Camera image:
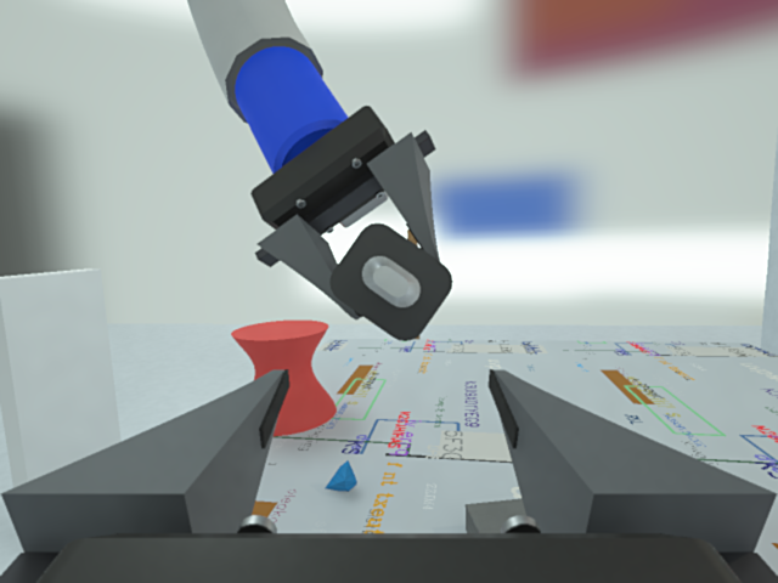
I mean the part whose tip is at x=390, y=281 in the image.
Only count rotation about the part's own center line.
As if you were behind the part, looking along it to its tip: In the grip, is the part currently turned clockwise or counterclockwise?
Clockwise

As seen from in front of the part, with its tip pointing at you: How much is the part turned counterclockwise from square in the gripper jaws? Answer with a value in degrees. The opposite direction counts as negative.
21

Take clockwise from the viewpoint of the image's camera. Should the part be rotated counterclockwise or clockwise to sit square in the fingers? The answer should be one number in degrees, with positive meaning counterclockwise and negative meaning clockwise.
-21

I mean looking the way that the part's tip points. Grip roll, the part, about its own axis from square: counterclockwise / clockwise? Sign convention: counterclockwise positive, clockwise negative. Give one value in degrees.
-21
